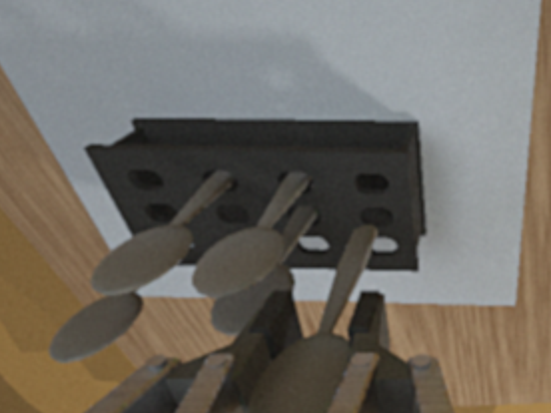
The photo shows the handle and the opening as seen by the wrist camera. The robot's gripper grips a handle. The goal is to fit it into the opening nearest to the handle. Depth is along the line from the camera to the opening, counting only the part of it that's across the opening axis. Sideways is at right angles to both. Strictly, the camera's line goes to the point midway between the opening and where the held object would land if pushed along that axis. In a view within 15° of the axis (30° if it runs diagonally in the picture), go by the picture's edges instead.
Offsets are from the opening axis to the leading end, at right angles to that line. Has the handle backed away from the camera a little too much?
No

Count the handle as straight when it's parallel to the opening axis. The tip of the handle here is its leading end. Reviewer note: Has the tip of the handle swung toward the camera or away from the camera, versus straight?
The tip has swung 6° away from the camera.

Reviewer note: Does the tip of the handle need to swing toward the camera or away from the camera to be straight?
The tip needs to swing 6° toward the camera.

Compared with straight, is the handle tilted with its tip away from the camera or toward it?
It's tilted with its tip away from the camera.

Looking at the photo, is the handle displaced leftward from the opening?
Yes

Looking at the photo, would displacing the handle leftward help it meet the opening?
No

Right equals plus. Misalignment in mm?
-2.0 mm
